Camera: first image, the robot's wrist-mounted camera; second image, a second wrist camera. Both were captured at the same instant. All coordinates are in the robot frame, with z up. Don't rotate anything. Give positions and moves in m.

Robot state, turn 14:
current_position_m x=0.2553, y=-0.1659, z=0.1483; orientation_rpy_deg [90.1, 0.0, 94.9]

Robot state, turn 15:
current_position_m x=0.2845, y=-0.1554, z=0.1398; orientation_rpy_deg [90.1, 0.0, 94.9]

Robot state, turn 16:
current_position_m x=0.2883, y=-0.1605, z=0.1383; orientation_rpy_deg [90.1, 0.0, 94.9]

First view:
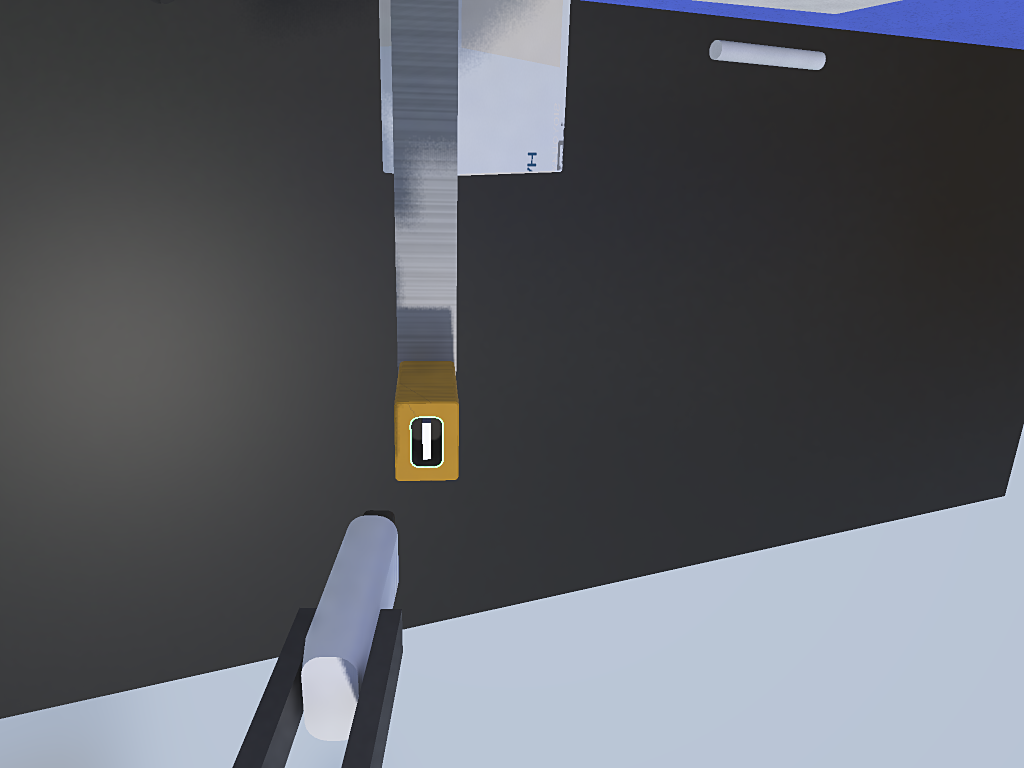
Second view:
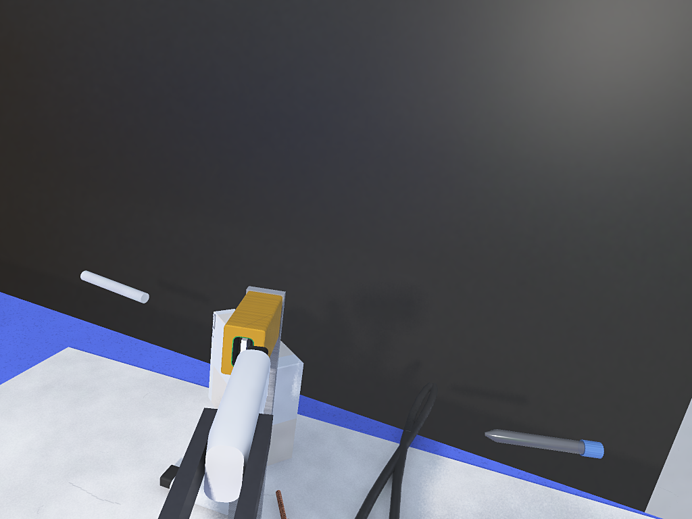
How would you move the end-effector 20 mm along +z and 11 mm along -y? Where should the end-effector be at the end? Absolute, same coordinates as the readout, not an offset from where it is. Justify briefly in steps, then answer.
Now at x=0.2883, y=-0.1605, z=0.1383
Move by x=0.0000, y=-0.0110, z=0.0200
x: 0.2883 + 0.0000 = 0.2883
y: -0.1605 - 0.0110 = -0.1715
z: 0.1383 + 0.0200 = 0.1583
Answer: x=0.2883, y=-0.1715, z=0.1583
